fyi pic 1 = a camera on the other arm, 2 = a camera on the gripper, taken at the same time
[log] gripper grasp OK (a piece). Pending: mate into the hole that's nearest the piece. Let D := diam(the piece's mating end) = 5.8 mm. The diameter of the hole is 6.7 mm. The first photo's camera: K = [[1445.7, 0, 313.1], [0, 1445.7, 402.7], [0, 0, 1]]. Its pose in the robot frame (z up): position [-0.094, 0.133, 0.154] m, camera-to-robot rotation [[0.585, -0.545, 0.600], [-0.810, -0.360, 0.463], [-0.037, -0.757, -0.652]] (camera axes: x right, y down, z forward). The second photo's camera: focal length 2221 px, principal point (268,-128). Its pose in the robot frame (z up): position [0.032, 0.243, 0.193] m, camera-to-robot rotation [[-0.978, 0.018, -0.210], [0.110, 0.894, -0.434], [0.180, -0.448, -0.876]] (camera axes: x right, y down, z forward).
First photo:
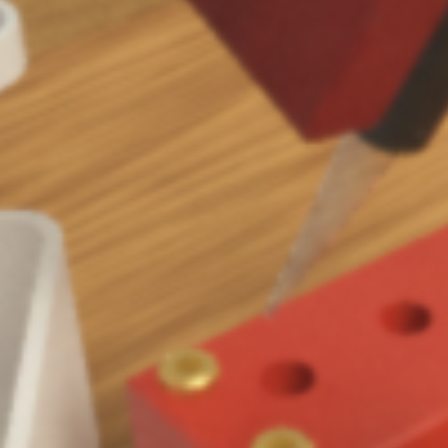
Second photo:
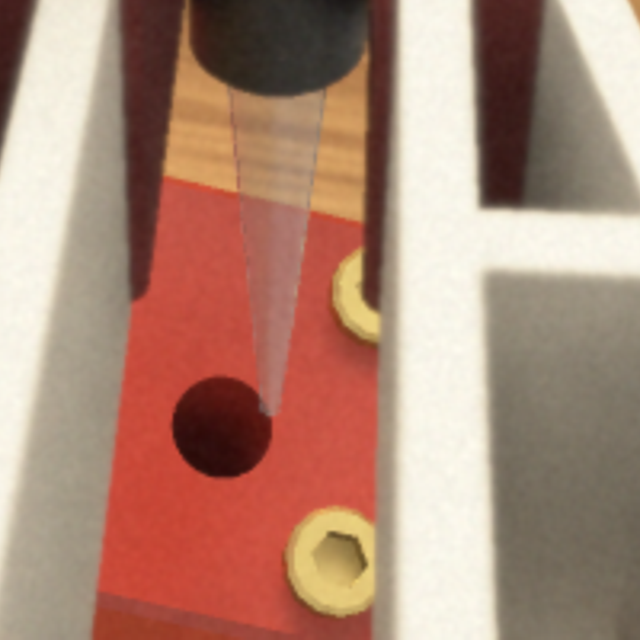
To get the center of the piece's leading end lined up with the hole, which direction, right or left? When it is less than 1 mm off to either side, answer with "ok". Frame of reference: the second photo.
Left

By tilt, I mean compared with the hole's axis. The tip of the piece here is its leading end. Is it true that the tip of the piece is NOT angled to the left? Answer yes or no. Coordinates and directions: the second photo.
yes

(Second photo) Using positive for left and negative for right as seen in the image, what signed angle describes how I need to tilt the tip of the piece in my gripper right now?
8.6°

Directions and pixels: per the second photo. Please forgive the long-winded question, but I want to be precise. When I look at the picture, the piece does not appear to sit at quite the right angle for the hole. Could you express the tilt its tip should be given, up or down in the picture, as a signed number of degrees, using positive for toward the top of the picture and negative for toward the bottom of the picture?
+25.7°

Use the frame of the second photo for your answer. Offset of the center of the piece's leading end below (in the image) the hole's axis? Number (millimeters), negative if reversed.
0.9

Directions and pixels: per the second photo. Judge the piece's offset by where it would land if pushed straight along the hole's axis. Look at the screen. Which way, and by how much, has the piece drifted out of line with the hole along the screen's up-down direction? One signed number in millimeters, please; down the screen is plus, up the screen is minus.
+0.9 mm
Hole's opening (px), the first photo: (287,378)
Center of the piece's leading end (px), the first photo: (267,316)
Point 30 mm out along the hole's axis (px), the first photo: (273,148)
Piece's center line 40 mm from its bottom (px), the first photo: (431,42)
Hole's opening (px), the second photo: (222,427)
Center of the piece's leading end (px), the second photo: (270,408)
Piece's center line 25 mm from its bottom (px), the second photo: (276,111)
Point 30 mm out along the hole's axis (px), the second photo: (312,298)
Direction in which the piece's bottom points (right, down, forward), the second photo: [-0.01, 0.80, 0.61]
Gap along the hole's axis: 9.3 mm
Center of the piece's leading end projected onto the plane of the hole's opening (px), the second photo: (244,442)
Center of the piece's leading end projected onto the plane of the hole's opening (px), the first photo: (272,381)
